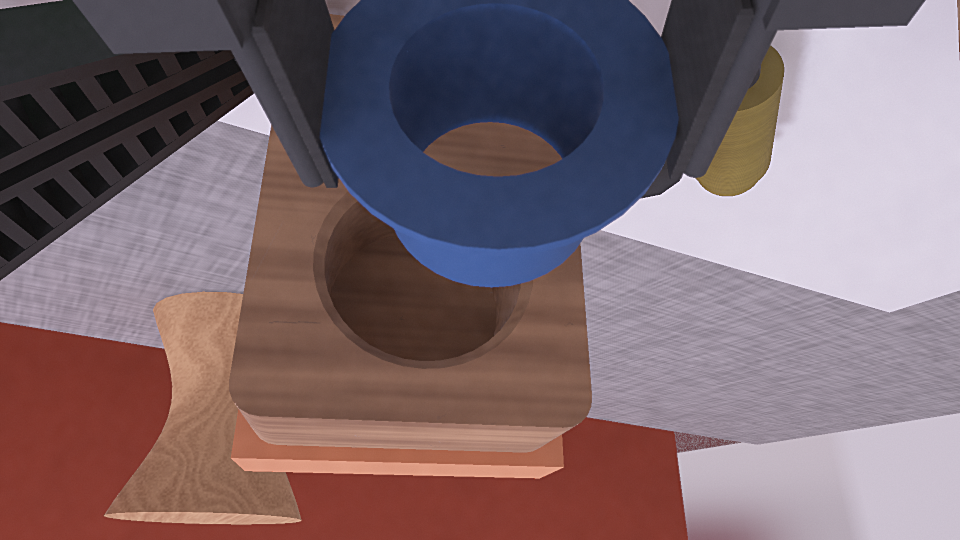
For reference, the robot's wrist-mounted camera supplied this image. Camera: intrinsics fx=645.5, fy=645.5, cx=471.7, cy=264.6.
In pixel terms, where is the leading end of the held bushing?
(490, 190)

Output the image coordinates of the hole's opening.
(426, 261)

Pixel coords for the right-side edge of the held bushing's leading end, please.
(592, 215)

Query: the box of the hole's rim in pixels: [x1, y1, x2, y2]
[324, 176, 523, 357]

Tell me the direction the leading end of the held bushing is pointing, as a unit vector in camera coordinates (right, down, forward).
[0.00, 0.40, 0.92]

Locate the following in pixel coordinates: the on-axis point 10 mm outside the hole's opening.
(432, 237)

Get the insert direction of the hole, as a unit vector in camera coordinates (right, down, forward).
[-0.17, 0.42, 0.89]

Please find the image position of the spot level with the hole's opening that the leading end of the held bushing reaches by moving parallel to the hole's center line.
(475, 229)

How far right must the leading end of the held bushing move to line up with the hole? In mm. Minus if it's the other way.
-7.3

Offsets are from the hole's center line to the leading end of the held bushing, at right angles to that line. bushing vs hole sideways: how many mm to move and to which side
7.3 mm, left

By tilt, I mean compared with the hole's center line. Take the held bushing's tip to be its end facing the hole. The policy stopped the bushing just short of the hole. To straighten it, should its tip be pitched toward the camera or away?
Its tip should be pitched toward the camera.

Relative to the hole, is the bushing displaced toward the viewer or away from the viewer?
Away from the viewer

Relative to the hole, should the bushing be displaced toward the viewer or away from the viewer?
Toward the viewer

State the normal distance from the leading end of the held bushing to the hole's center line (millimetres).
12.4 mm
